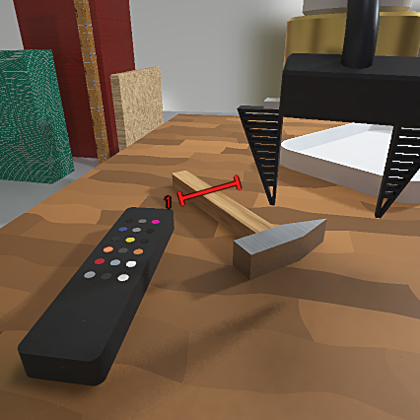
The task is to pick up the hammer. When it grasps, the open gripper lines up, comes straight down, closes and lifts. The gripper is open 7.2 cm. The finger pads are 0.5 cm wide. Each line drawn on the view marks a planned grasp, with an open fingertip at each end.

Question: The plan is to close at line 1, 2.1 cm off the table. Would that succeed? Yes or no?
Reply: No
